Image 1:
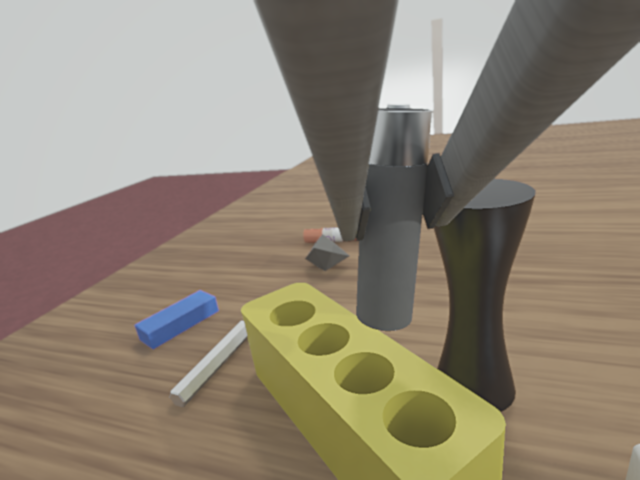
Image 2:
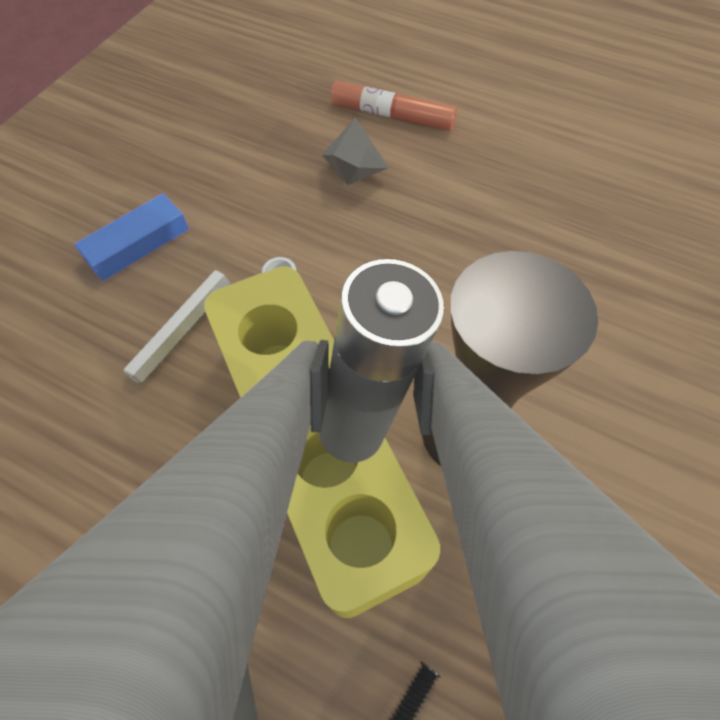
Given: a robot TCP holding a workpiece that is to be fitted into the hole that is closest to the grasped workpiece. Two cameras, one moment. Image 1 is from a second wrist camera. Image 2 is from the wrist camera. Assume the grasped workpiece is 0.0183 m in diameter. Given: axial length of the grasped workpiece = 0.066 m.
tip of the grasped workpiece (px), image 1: (383, 316)
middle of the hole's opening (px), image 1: (363, 371)
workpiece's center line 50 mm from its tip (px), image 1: (394, 164)
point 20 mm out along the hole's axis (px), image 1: (358, 323)
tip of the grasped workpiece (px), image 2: (351, 431)
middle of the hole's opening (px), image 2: (325, 454)
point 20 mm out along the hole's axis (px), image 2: (321, 432)
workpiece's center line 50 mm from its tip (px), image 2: (380, 342)
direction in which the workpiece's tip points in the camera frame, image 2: [-0.13, 0.47, 0.87]
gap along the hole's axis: 21.3 mm
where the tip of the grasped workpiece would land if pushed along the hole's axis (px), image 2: (352, 455)
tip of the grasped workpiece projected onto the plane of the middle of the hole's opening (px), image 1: (387, 367)
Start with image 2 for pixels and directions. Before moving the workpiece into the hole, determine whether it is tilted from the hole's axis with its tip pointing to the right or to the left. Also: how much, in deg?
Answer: left, 8°
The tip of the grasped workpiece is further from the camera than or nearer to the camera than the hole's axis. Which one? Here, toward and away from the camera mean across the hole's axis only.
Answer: nearer
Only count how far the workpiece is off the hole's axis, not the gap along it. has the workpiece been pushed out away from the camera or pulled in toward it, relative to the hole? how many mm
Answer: pulled in toward the camera, 1.5 mm
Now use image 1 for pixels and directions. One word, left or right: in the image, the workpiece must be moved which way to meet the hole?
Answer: left
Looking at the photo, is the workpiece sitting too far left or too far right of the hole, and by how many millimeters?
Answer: Too far right, 8.4 mm
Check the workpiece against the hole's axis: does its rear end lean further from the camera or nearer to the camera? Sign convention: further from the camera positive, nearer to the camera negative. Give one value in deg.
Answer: 2
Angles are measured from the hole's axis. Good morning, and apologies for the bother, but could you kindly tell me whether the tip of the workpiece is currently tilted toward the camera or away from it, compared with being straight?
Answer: Toward
